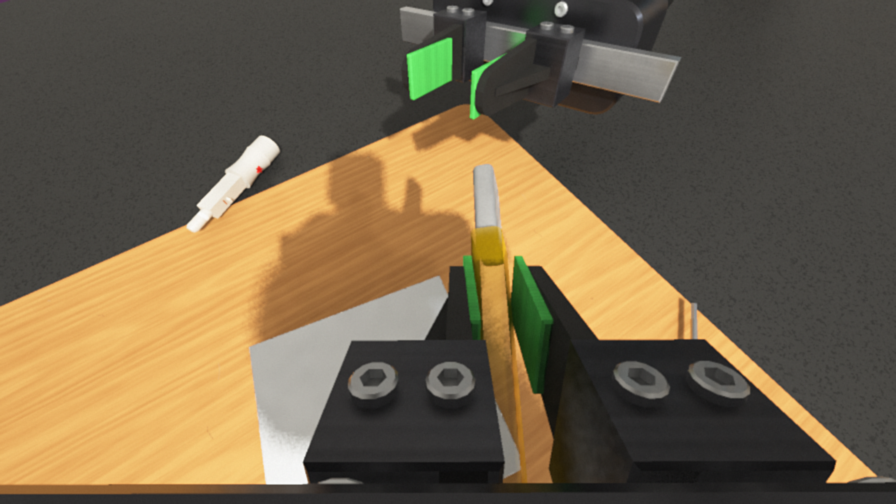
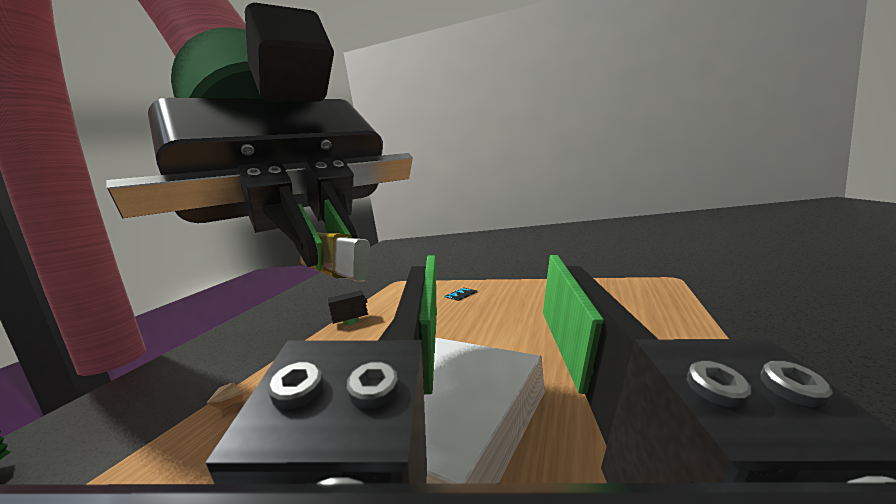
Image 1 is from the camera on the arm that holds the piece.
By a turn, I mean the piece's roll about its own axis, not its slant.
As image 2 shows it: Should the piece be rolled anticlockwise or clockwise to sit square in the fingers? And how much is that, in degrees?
Anticlockwise, 14°

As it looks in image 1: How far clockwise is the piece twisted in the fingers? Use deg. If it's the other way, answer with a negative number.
-14

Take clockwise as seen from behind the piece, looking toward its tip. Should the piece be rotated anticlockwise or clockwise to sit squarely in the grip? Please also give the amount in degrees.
Clockwise, 14°

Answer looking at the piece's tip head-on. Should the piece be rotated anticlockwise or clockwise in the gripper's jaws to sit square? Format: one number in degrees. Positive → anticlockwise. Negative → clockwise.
14
